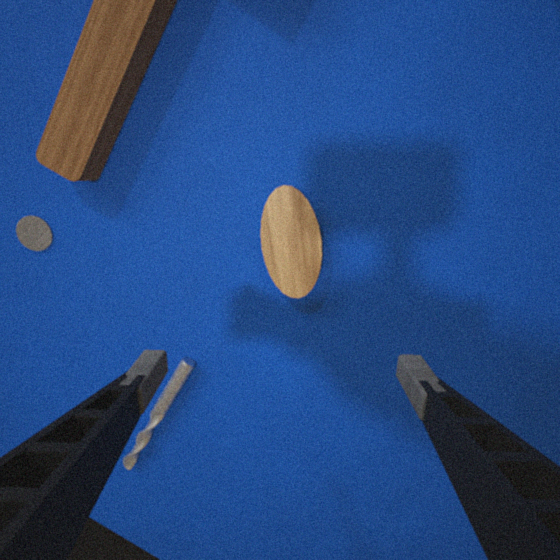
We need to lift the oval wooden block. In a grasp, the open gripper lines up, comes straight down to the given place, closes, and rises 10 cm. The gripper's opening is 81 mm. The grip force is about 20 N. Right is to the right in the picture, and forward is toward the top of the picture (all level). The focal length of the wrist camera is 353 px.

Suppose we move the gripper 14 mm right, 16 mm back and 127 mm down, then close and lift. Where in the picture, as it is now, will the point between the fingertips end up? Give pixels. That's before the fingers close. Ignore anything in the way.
[302, 291]

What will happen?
It slips out as the fingers close.

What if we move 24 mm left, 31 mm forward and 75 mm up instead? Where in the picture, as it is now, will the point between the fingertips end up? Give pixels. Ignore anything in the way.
[88, 455]

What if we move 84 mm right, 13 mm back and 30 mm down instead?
[472, 355]

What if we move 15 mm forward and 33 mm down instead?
[282, 293]

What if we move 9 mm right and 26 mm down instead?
[303, 331]
